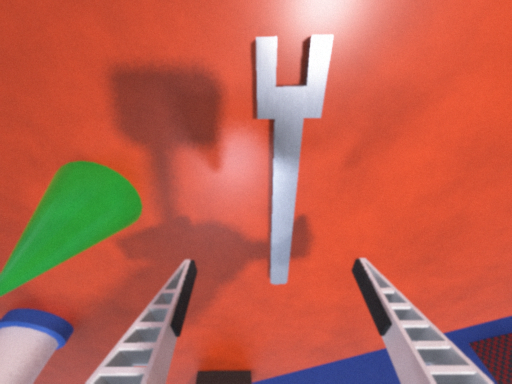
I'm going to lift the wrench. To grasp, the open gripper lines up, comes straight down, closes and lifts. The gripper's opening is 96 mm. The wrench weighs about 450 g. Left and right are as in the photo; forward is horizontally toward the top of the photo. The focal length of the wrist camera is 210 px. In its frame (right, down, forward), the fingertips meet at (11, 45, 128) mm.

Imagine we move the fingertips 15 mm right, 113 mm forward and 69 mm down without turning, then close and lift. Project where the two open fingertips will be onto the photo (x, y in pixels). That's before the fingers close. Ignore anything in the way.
(220, 44) and (382, 42)

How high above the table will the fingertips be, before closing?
4 mm

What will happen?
It swings in the fingers, since they grip too far from its center of mass.

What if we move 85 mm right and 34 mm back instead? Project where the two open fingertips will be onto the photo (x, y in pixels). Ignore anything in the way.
(324, 296) and (461, 295)

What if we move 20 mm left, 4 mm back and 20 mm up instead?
(152, 300) and (329, 299)
